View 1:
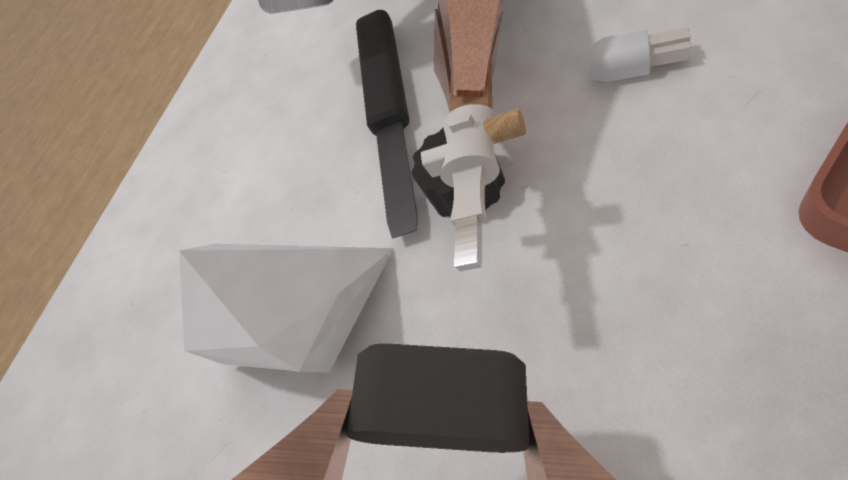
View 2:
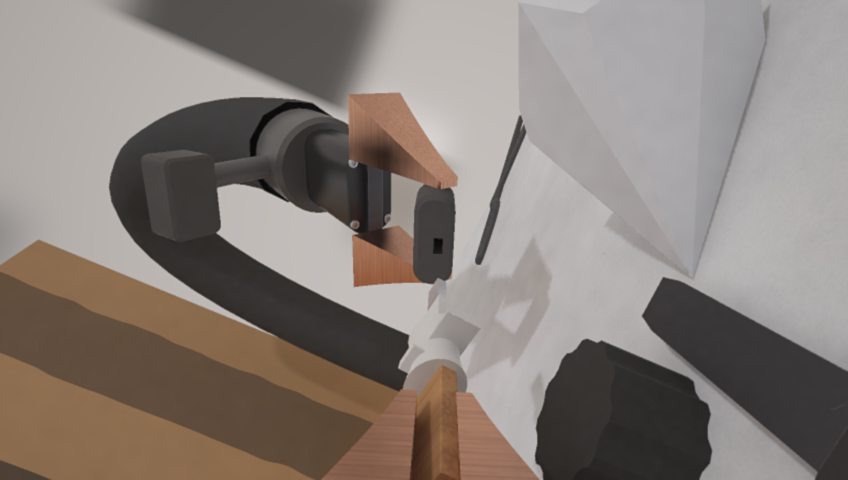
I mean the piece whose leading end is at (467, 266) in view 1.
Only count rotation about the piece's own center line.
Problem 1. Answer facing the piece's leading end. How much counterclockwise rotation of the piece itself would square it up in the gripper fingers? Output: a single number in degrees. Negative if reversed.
-28
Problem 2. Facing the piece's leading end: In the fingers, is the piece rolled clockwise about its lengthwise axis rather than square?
no
